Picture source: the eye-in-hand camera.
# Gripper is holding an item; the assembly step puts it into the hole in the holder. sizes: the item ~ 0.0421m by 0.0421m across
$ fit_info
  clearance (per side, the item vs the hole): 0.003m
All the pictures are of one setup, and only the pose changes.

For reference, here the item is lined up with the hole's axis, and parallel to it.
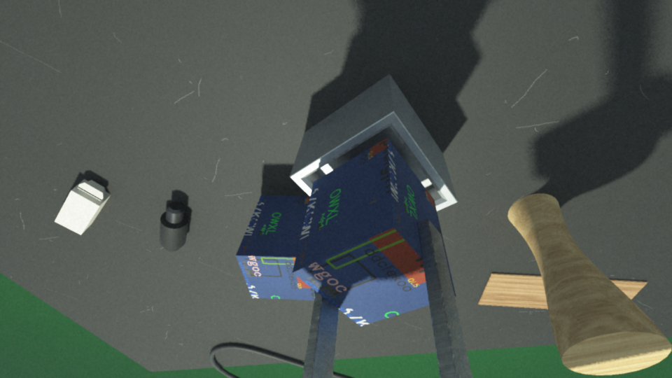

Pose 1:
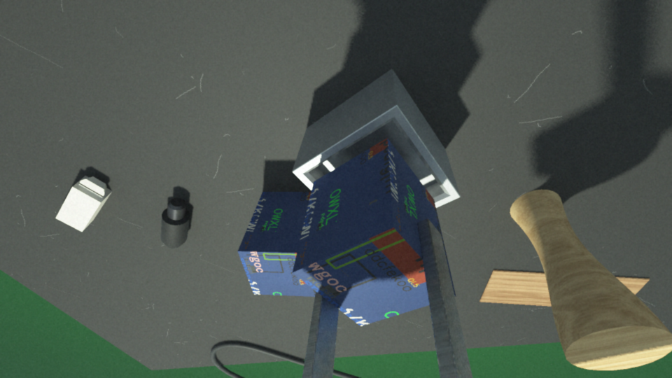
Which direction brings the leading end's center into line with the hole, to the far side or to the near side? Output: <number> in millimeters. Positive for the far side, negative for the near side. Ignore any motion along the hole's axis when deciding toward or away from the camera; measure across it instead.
-2.1
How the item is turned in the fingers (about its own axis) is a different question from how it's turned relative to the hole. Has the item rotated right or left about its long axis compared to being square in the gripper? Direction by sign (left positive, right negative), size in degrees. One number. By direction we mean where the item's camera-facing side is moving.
0
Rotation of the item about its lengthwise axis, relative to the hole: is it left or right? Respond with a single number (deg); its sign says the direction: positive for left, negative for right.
0
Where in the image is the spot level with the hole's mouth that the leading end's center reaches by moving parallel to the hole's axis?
(374, 188)

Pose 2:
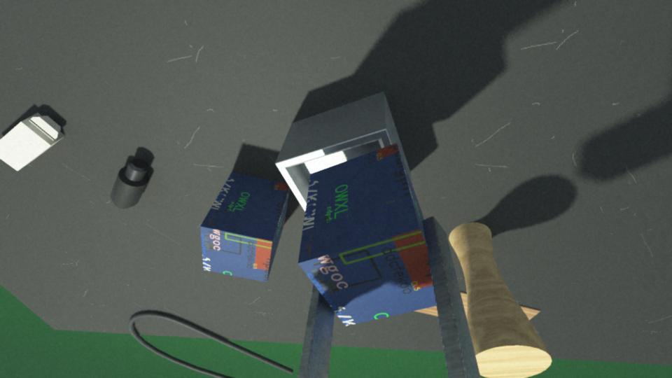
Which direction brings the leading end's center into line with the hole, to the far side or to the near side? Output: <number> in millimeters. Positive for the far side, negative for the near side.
9.2
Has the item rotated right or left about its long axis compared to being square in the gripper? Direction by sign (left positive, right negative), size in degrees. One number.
-15
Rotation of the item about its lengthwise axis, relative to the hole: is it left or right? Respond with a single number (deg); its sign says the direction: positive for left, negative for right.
1
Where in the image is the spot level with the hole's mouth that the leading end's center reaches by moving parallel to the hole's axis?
(368, 179)

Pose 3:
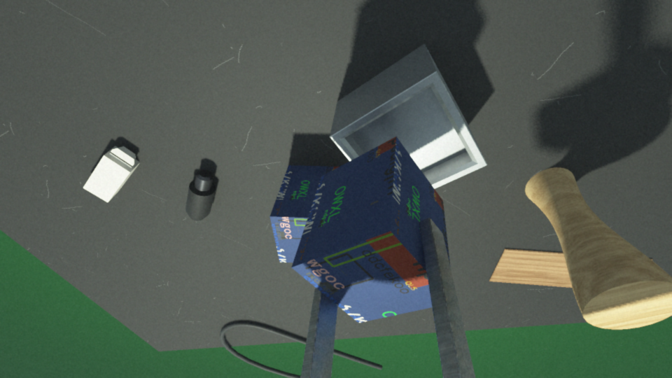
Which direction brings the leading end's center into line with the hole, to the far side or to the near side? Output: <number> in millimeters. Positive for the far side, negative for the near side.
-5.4
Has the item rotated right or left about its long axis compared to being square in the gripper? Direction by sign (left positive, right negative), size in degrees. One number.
0
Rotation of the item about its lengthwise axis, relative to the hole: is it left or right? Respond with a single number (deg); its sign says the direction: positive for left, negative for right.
2
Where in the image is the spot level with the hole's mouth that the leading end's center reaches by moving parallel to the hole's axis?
(380, 163)

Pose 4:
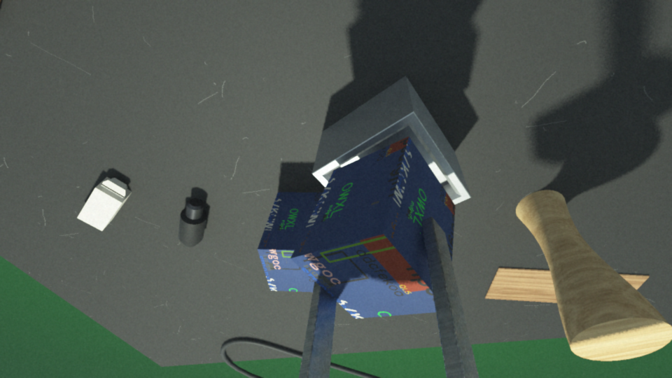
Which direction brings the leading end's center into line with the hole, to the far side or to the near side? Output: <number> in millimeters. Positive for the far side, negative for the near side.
7.3
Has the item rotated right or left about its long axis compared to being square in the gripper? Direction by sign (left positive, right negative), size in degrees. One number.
0
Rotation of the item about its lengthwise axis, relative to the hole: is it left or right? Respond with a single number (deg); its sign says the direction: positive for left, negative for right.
0
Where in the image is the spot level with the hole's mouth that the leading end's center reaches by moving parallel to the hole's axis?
(391, 174)

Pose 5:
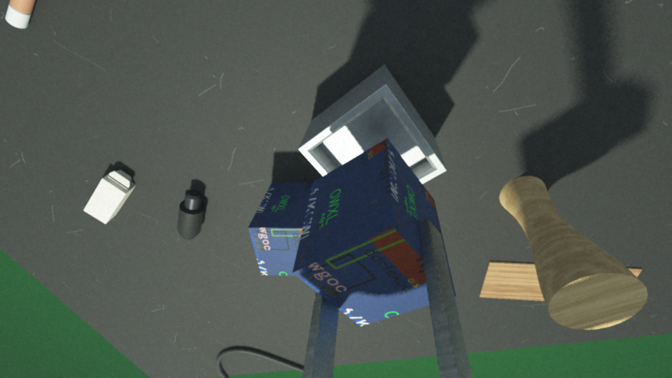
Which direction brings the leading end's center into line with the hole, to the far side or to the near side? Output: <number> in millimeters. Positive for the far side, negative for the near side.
-2.6
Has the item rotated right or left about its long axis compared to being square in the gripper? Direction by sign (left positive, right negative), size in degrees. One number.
0
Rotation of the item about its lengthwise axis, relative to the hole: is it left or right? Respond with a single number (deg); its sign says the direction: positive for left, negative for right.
-1
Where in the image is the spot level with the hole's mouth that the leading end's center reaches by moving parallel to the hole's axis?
(374, 164)

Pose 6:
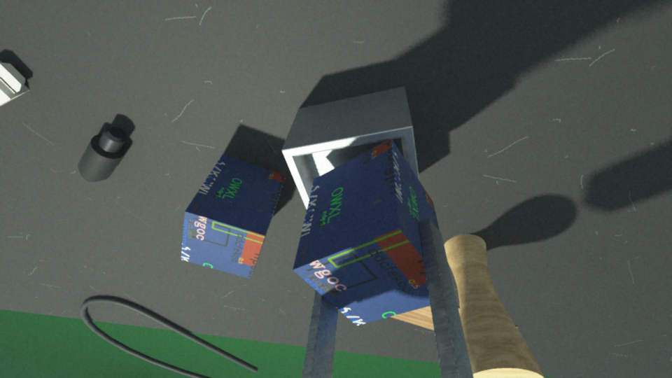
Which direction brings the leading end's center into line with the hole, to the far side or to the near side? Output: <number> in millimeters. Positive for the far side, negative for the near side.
0.4
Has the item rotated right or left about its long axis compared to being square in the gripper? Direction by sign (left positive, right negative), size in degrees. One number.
-3
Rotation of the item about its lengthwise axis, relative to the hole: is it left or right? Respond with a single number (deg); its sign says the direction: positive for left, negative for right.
20
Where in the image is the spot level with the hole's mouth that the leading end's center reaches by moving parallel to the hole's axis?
(374, 190)
